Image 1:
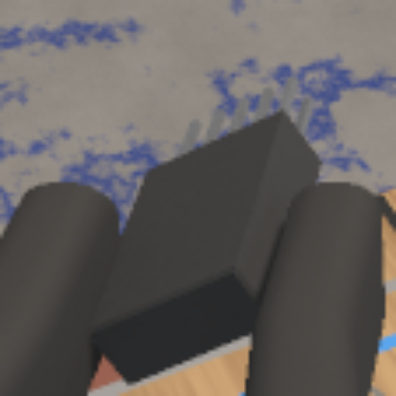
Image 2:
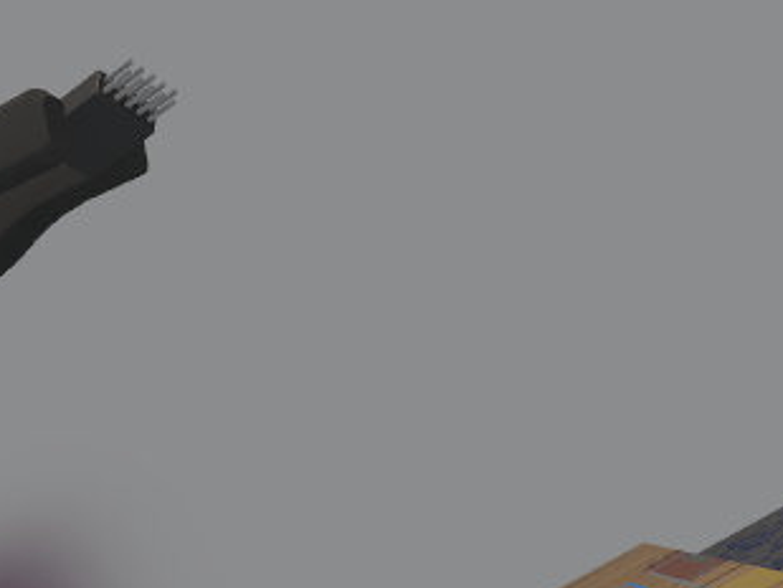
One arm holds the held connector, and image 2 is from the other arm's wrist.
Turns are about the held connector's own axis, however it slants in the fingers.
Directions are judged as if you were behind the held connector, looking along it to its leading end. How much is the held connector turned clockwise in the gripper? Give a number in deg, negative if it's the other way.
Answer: -29

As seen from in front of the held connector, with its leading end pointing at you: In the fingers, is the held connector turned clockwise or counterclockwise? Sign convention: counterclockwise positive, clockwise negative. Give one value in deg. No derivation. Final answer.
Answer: -29

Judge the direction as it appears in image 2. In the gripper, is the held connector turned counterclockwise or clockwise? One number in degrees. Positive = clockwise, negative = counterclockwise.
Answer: +29

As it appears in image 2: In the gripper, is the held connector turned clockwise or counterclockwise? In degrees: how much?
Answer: 29 degrees clockwise
